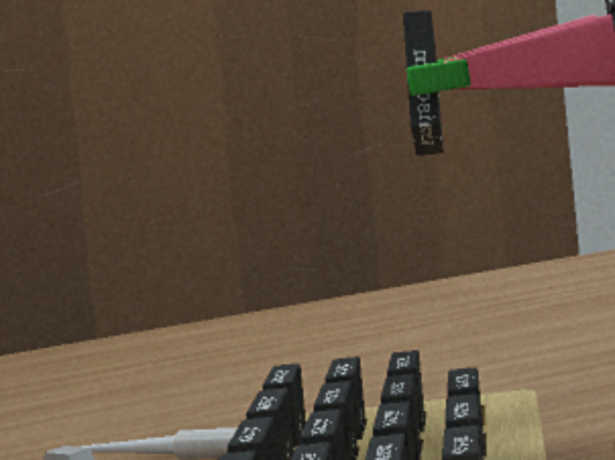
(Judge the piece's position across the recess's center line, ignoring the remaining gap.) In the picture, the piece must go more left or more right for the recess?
More right
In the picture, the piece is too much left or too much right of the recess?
Too much left
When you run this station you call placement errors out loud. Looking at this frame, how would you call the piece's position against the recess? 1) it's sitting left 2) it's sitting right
1
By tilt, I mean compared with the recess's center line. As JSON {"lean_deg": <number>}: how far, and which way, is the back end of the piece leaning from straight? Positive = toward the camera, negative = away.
{"lean_deg": -22}
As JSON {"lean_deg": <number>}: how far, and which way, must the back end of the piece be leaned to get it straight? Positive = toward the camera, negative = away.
{"lean_deg": 22}
